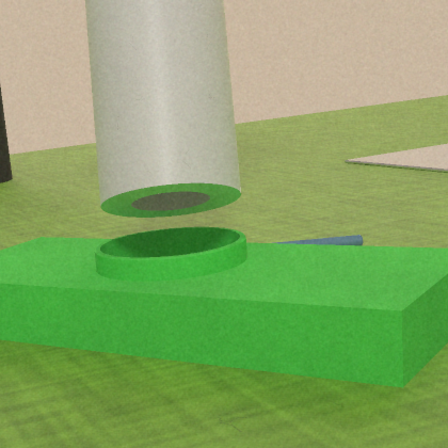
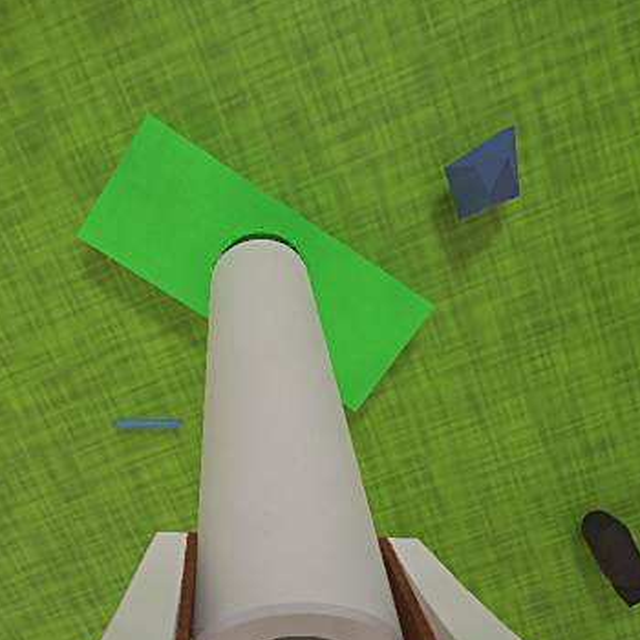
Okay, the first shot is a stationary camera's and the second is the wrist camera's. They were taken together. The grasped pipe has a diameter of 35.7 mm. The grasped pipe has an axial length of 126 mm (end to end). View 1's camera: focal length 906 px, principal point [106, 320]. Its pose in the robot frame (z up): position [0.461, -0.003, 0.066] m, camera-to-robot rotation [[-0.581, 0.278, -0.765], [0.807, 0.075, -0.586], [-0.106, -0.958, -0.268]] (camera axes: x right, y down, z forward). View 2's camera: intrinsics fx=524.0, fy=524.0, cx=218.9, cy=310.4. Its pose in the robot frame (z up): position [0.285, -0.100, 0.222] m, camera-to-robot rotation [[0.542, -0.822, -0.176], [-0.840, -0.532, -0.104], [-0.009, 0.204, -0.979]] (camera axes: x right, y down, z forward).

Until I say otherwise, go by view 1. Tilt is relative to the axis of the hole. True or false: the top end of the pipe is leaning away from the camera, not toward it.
True
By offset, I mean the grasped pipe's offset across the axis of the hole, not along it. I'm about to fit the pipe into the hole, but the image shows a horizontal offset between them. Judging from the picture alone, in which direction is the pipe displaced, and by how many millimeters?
Right, 1 mm.
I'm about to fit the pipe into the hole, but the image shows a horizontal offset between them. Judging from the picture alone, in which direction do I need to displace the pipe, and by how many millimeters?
Left, 1 mm.
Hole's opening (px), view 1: [169, 241]
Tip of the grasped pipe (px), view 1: [170, 201]
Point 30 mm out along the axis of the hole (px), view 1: [159, 123]
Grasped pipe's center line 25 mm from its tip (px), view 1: [162, 106]
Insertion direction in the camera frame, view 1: [0.11, 0.96, 0.27]
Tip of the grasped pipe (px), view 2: [259, 283]
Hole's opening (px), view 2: [260, 279]
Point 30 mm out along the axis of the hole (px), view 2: [266, 292]
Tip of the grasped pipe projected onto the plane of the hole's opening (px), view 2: [257, 279]
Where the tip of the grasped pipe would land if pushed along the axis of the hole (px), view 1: [174, 241]
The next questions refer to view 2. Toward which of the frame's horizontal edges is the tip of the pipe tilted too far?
Toward the top edge
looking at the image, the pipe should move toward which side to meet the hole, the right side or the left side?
the right side
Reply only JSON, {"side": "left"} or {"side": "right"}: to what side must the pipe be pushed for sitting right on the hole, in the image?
{"side": "right"}
